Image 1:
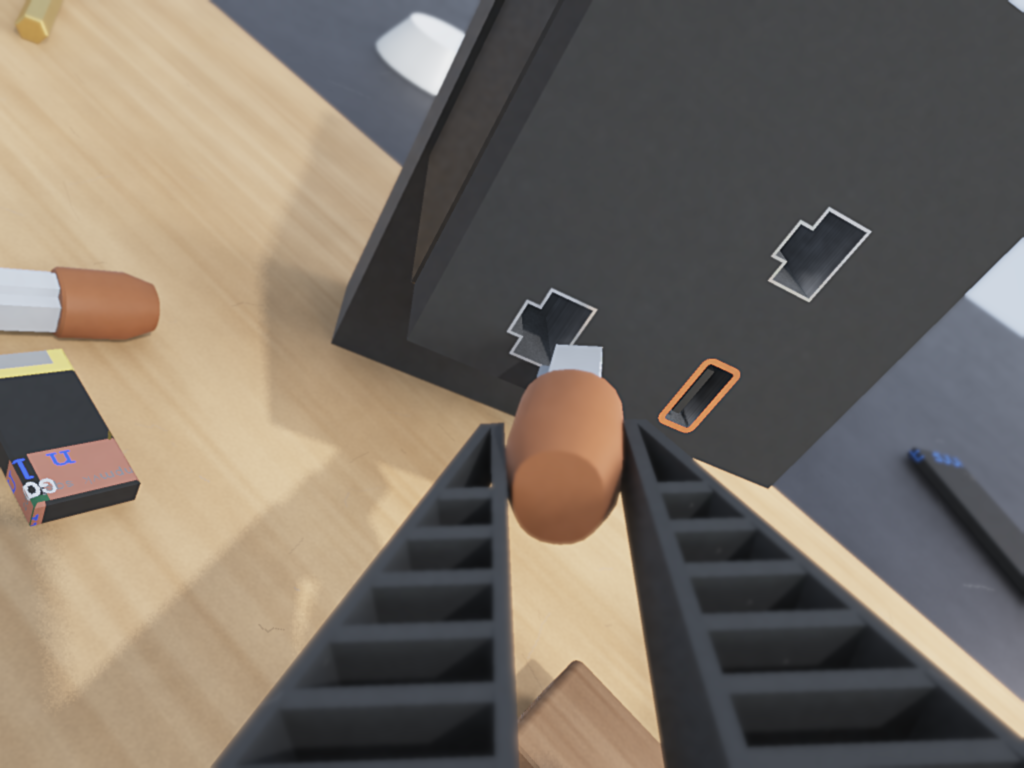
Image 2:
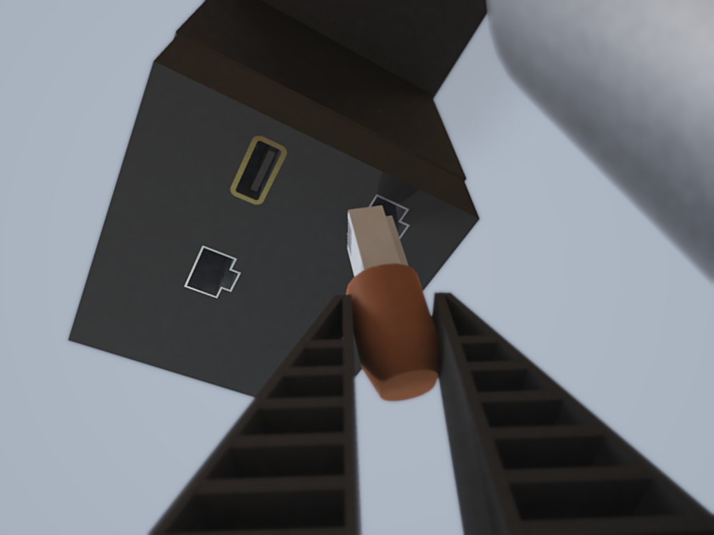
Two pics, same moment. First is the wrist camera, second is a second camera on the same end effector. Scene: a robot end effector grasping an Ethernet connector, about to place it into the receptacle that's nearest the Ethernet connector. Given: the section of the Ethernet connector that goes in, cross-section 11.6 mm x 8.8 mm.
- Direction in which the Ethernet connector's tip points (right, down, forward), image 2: [-0.20, -0.79, 0.58]
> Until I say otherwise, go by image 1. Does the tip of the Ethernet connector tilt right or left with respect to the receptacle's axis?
Right
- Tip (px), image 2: [363, 226]
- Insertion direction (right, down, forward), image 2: [-0.03, -0.60, 0.80]
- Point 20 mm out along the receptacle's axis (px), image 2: [384, 283]
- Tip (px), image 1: [577, 382]
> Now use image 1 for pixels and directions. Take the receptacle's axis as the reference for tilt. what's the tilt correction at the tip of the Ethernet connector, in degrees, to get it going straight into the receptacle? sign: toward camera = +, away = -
+18°
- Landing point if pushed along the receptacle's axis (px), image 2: [362, 208]
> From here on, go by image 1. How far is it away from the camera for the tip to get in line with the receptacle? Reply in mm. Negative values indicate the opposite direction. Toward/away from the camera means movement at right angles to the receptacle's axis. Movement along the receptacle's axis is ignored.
-4.7
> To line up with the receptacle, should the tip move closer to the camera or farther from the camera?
Closer
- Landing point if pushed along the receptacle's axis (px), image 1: [572, 354]
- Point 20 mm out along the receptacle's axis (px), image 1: [563, 416]
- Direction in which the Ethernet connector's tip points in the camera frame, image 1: [0.14, -0.35, 0.93]
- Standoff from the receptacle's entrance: 7.3 mm
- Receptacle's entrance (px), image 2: [377, 224]
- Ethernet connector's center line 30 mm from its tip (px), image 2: [401, 361]
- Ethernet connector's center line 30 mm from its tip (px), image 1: [561, 478]
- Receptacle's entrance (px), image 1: [552, 331]
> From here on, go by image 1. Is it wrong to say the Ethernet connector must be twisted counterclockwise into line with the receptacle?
Yes
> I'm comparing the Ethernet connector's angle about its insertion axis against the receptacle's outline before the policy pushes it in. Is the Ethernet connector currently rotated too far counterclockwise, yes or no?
Yes.
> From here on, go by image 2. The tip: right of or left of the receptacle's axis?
Left
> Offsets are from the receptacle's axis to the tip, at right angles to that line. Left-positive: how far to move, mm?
-2.9 mm
